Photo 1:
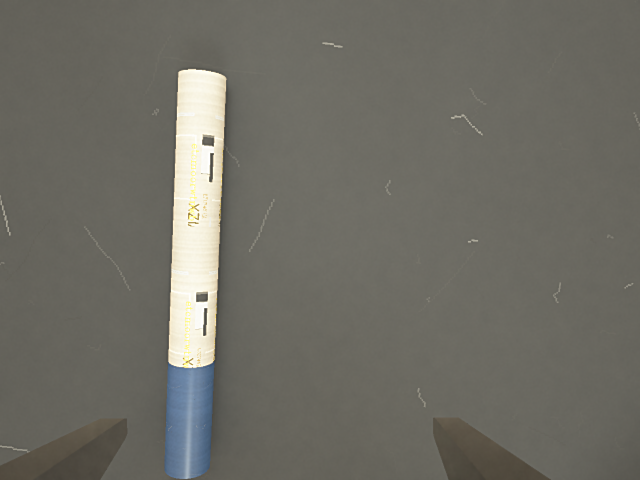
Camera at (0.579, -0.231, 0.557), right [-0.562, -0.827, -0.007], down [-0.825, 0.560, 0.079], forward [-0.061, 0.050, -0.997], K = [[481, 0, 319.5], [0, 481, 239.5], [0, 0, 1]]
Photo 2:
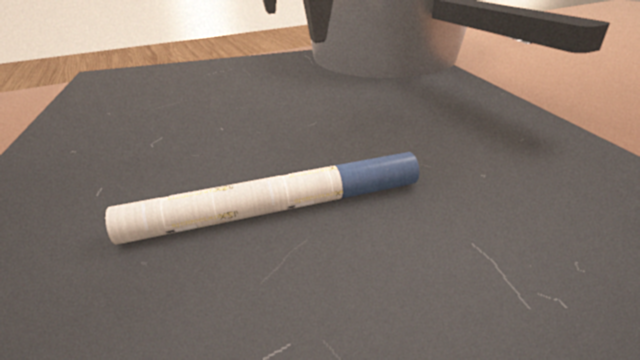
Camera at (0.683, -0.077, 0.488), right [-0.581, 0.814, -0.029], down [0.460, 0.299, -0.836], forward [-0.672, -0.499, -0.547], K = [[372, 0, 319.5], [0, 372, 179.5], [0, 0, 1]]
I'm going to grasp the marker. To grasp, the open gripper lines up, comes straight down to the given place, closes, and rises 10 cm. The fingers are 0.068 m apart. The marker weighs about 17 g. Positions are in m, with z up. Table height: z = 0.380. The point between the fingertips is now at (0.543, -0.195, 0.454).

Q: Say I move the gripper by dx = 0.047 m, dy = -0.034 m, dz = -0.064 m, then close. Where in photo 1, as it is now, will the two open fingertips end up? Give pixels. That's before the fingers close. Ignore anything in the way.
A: (200, 177) and (397, 176)

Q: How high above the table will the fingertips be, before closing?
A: 0.010 m

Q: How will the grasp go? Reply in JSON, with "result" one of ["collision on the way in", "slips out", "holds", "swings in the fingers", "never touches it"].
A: {"result": "collision on the way in"}
